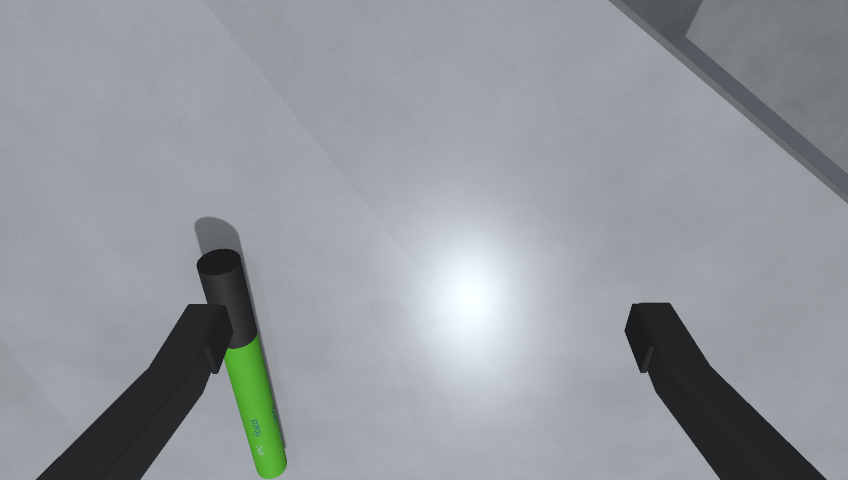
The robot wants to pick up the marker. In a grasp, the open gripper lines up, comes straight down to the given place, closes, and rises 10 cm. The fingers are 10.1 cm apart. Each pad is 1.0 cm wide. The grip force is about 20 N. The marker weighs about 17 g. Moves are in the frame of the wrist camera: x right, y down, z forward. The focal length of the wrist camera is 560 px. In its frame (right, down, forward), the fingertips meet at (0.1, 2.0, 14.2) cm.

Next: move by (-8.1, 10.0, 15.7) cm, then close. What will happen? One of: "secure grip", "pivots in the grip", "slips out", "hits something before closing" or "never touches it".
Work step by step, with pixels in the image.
Open fingertips: (180, 463) and (369, 463)
Their height above the table: 0.7 cm
Way in: clear.
The fingers overlap it by 0.9 cm from their tips.
Width at the pads: 1.5 cm
Once gripped, the pads press on it head-on.
Weight: about 17 g
Center of mass: (249, 379), 6.9 cm horizontally from the middle of where it's gripped
The pads can hold that.
Answer: secure grip

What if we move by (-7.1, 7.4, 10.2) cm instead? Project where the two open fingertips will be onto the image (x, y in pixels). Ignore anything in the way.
(148, 453) and (378, 453)

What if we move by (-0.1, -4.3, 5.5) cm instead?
(279, 174) and (566, 172)

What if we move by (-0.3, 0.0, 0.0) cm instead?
(218, 318) and (615, 316)

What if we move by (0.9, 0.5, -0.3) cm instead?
(263, 339) and (668, 337)

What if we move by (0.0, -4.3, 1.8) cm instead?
(251, 158) and (605, 156)

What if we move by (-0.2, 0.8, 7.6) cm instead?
(293, 312) and (551, 311)

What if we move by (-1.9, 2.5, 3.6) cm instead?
(209, 379) and (525, 379)
